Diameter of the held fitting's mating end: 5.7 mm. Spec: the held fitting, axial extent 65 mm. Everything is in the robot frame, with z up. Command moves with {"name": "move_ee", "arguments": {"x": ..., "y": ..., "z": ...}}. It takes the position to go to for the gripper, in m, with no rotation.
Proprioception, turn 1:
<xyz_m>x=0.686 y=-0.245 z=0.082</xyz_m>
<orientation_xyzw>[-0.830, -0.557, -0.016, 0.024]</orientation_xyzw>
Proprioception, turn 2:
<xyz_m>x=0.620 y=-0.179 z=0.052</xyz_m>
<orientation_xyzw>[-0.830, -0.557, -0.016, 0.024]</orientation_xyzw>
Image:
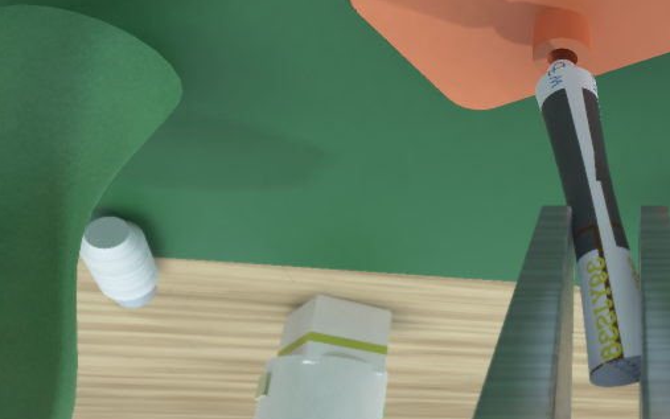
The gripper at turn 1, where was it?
x=0.686 y=-0.245 z=0.082
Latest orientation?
[-0.830, -0.557, -0.016, 0.024]
